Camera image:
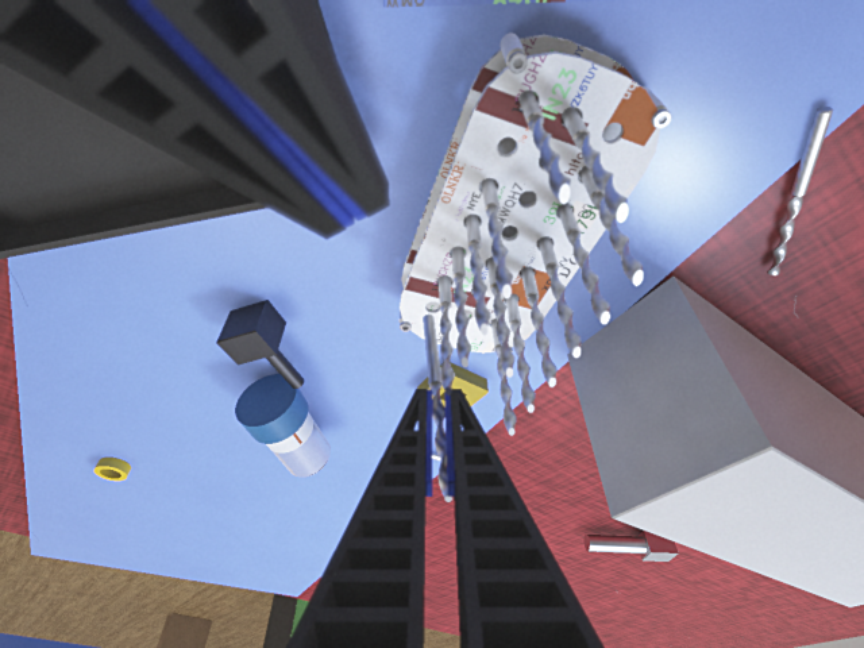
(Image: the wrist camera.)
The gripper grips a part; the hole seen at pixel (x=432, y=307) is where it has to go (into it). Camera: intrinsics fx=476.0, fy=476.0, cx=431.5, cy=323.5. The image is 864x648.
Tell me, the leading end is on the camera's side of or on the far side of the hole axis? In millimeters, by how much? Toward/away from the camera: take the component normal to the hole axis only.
5 mm to the camera's side
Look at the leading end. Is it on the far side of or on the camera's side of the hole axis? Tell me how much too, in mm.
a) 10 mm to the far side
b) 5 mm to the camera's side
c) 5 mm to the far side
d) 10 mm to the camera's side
b
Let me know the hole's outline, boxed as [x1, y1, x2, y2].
[425, 302, 440, 313]
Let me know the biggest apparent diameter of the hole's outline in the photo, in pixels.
15
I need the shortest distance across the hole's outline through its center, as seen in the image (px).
11
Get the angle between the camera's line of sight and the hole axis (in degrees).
42
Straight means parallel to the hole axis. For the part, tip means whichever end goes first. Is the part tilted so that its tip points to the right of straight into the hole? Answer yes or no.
no
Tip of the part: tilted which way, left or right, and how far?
5° to the left
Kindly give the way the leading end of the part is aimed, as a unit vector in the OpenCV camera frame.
[-0.09, -0.74, 0.66]
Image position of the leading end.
[428, 317]
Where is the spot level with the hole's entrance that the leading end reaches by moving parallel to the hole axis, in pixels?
[428, 297]
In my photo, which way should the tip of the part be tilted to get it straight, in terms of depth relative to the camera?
Away from the camera
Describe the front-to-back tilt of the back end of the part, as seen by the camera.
Leaning away from the camera
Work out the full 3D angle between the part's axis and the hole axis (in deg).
6
